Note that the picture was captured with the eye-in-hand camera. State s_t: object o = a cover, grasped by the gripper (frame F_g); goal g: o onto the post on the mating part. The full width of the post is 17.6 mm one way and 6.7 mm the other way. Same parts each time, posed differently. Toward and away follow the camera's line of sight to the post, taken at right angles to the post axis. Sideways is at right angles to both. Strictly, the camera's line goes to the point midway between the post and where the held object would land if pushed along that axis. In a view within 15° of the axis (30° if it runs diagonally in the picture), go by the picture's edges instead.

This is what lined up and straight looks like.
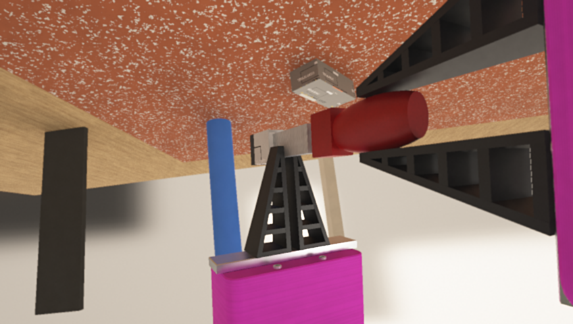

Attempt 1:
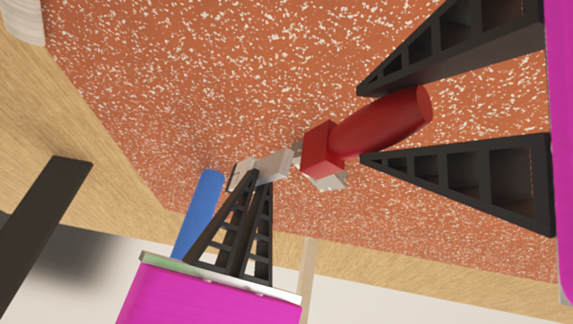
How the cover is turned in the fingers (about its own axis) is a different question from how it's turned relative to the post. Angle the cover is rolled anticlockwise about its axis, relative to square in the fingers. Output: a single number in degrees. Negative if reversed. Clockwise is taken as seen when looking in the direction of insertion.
-26
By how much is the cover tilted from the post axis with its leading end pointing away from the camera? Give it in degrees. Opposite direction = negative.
-11
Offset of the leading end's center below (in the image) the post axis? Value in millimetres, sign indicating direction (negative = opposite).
1.8
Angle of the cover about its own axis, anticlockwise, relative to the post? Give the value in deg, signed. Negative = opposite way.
2
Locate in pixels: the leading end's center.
(310, 156)
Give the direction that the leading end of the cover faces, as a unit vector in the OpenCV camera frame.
[-0.62, 0.29, 0.73]

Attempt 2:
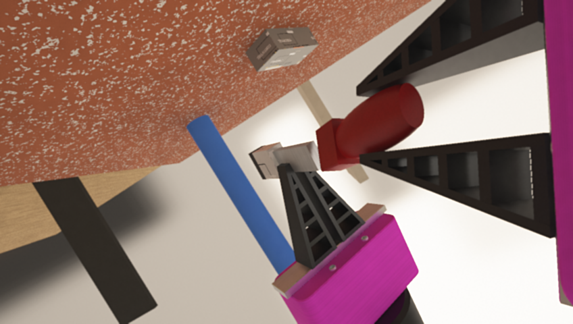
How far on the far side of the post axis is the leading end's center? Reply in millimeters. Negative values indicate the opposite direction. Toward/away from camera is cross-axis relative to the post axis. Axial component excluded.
0.5
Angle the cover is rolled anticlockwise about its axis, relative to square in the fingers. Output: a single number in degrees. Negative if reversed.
1
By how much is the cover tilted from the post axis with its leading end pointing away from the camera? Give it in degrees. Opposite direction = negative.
5
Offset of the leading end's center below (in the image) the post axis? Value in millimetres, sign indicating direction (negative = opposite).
-2.0
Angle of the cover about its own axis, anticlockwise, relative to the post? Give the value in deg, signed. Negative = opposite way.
-28
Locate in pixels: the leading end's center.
(328, 150)
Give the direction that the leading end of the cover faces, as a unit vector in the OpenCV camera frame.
[-0.35, 0.21, 0.91]

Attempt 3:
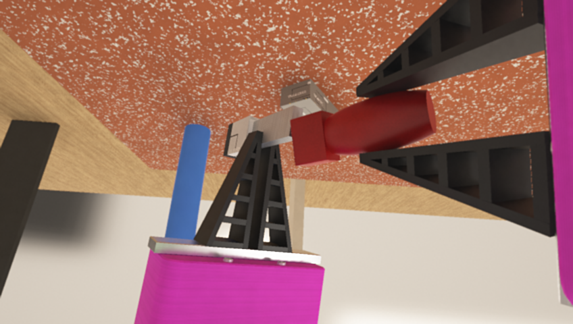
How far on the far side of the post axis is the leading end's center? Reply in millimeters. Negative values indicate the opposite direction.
-4.0
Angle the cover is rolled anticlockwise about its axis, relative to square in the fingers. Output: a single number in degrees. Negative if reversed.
-1
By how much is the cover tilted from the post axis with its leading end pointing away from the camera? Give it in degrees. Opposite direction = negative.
-20
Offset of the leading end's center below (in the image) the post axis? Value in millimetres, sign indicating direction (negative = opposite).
11.5
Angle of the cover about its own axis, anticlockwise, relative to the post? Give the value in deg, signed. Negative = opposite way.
14
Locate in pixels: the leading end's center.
(299, 143)
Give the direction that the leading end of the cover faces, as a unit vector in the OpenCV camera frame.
[-0.78, 0.15, 0.61]

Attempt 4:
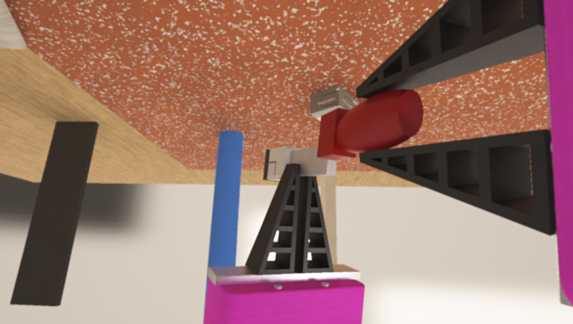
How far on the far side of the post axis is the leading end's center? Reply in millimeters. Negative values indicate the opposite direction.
-2.0
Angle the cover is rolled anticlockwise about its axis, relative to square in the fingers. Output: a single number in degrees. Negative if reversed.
-10
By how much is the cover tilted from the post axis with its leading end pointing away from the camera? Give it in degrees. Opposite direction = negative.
8
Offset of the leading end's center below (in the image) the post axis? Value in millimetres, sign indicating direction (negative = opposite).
-12.8
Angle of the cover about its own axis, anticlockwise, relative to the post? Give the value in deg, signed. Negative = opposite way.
-1
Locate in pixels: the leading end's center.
(329, 138)
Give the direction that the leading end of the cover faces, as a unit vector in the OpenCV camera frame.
[-0.33, 0.05, 0.94]

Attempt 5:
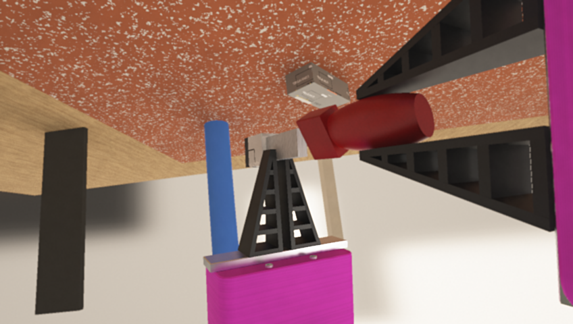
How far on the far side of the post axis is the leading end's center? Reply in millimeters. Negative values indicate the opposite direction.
-3.9
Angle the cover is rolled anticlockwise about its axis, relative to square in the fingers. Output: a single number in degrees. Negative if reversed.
30
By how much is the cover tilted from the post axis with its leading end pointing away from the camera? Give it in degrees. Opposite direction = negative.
-8
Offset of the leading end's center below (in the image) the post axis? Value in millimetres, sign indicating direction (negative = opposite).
-2.5
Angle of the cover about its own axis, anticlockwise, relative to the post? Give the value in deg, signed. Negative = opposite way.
30
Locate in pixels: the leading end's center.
(312, 135)
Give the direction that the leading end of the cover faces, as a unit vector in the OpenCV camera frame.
[-0.58, 0.03, 0.81]

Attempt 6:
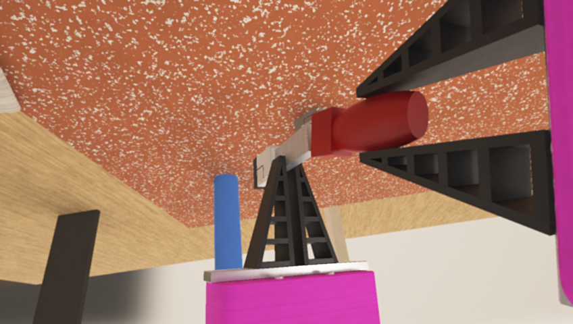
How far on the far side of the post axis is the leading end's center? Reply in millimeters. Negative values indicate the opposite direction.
-1.8
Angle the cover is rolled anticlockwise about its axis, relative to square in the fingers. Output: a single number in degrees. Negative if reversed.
-5
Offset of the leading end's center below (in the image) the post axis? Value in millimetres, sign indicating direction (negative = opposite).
2.4
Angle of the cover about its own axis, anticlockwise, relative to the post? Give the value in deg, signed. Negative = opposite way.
2
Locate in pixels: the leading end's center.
(321, 136)
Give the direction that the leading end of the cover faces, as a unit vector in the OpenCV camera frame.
[-0.46, 0.03, 0.89]
